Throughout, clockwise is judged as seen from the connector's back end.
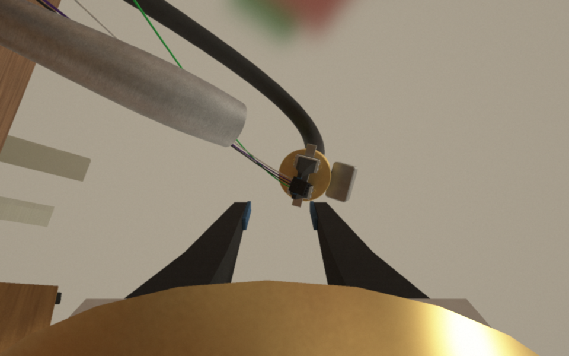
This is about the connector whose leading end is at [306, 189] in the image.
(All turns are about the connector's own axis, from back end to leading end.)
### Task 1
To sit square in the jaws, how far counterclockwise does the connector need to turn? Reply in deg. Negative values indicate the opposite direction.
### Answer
-11
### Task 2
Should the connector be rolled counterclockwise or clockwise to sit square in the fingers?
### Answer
clockwise
